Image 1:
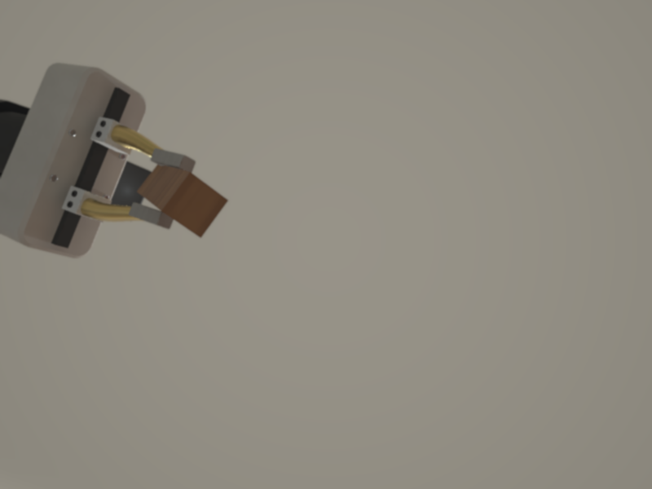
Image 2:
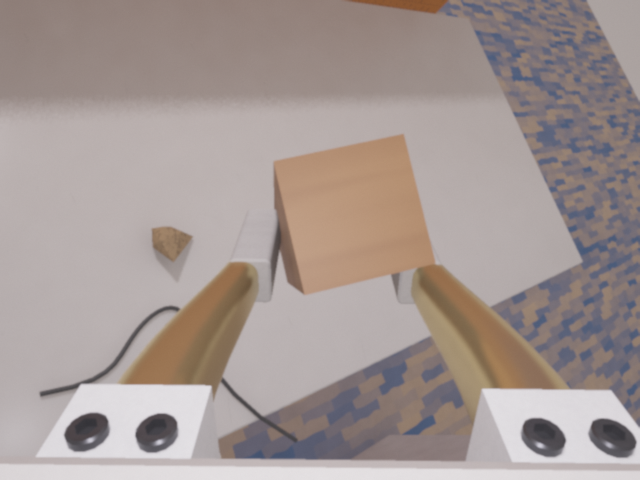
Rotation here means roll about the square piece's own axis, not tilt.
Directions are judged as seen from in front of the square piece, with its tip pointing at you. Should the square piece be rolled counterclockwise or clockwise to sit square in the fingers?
Counterclockwise
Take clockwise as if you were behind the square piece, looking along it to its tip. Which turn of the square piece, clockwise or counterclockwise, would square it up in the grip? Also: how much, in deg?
14° clockwise
